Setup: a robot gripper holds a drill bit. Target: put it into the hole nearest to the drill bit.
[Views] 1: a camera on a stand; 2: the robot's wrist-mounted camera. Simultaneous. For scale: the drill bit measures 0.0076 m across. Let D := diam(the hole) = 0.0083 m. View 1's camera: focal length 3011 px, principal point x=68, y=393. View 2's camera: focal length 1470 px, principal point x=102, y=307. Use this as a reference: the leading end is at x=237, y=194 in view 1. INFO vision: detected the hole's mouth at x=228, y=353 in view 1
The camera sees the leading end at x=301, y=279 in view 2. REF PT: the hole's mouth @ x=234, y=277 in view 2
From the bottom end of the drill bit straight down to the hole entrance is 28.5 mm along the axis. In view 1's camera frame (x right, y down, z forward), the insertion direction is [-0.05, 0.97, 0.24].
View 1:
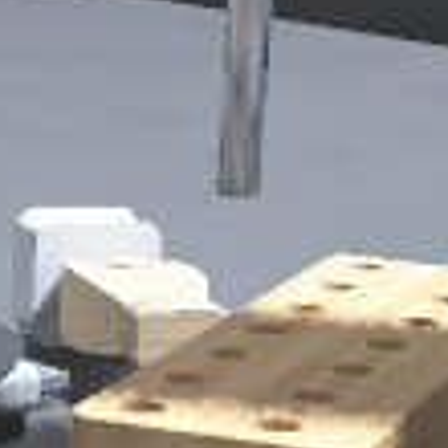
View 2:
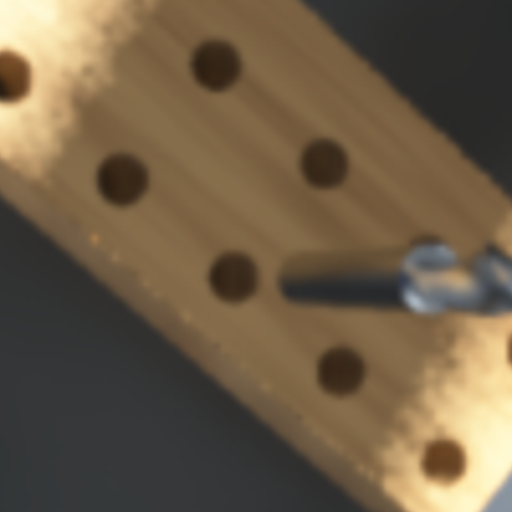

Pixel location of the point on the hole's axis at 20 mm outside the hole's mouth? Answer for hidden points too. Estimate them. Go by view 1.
x=235, y=242

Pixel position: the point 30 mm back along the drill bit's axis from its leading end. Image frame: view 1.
x=248, y=23

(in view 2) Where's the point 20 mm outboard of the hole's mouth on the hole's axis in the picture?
x=279, y=277

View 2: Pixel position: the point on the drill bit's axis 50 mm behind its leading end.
x=481, y=279

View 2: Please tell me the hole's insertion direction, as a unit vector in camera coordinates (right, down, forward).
[-0.23, -0.02, 0.97]

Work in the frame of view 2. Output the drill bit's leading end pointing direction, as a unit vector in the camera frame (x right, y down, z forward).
[-0.23, -0.02, 0.97]

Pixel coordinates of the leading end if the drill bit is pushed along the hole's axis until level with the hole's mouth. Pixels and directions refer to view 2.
x=233, y=278

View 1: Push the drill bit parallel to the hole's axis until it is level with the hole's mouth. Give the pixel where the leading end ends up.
x=227, y=353

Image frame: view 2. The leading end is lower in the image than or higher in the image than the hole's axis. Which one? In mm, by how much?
lower, 0.2 mm
